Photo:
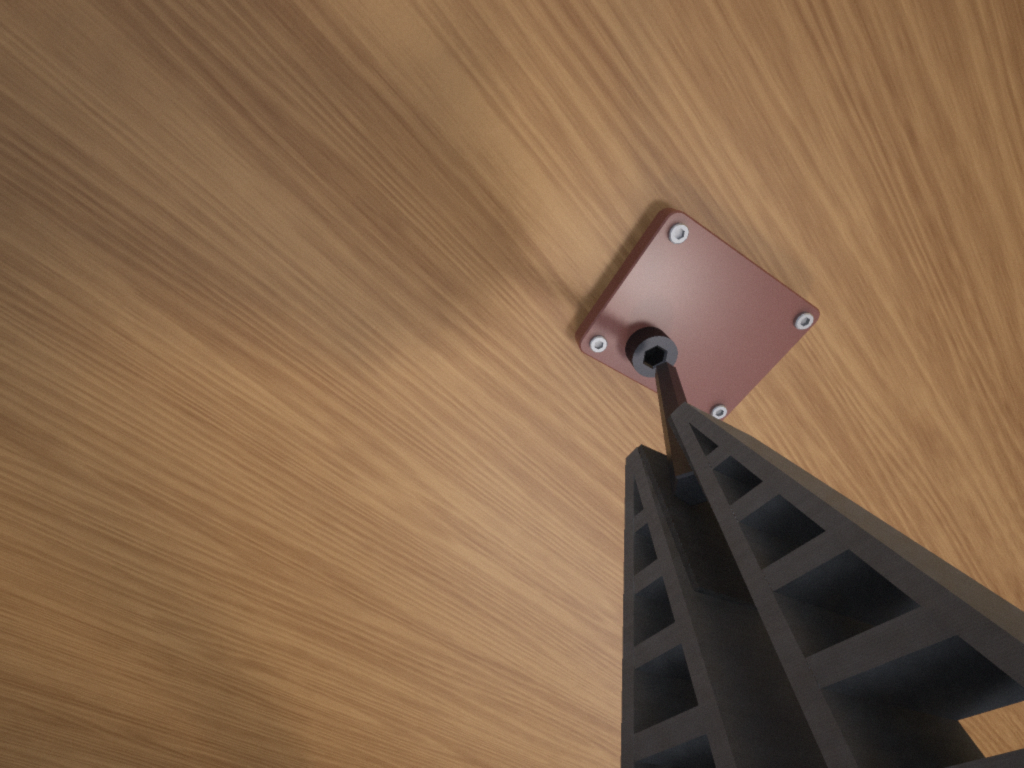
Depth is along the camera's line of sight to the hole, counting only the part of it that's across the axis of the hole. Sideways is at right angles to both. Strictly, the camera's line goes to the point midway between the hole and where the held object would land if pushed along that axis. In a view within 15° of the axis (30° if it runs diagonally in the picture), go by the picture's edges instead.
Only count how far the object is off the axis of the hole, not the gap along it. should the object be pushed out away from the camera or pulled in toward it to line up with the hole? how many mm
pushed out away from the camera, 1.6 mm

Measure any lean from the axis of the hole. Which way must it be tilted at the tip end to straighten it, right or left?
left

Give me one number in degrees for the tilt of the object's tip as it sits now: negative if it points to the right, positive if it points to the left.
-6°

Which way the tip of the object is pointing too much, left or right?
It points too much to the right.

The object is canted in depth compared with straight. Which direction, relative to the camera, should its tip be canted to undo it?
Toward the camera
